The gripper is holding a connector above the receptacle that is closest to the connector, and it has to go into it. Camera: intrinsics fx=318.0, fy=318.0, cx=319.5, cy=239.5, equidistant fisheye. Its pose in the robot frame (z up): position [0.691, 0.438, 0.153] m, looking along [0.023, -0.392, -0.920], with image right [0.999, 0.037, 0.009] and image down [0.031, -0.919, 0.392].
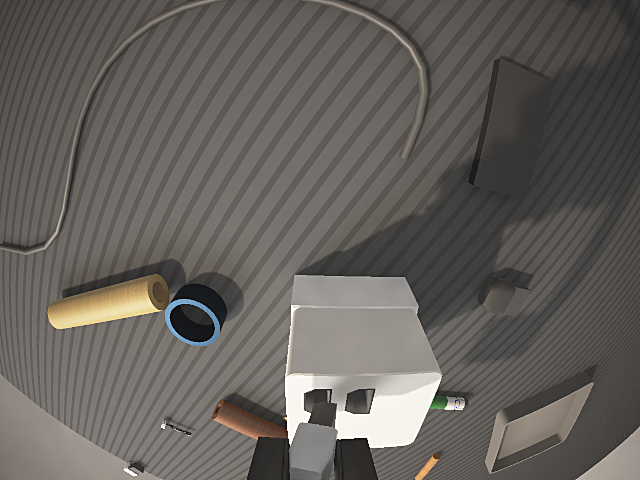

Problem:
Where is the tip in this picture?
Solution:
(324, 414)

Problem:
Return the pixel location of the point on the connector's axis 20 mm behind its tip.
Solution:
(313, 453)

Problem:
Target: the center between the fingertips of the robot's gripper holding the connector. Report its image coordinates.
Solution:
(312, 450)

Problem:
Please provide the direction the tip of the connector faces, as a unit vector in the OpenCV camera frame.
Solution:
[0.21, -0.26, 0.94]

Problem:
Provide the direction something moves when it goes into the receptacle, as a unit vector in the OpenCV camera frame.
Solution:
[-0.01, -0.39, 0.92]

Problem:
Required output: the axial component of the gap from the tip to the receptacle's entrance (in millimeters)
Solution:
4.6 mm

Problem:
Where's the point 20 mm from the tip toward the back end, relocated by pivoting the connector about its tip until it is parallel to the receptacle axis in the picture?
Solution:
(326, 458)

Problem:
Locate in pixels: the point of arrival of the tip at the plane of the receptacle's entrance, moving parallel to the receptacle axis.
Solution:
(324, 405)

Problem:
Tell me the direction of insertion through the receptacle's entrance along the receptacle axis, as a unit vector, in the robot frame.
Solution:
[0.00, 0.00, -1.00]

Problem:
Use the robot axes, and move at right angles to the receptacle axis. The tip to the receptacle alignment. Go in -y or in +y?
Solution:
+y

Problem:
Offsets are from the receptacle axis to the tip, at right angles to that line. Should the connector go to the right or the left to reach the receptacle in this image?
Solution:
The left

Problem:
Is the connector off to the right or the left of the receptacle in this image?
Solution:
The right

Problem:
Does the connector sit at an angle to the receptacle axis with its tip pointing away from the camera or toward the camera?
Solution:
away

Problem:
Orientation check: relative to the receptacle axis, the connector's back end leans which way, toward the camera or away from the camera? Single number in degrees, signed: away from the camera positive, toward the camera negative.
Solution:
-8

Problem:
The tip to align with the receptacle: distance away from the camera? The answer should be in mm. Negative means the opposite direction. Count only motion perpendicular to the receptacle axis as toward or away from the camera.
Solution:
-2.2

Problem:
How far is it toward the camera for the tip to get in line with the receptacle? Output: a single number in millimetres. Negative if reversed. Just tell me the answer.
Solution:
2.2

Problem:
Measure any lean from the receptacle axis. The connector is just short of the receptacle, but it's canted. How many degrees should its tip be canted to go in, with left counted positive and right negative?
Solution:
+12°

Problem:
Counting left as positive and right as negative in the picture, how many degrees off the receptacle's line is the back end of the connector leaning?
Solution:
12°

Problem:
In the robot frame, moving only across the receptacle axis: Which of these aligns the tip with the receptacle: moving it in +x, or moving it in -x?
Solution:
-x

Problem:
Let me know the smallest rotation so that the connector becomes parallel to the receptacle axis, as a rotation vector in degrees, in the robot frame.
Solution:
[7, 13, 0]
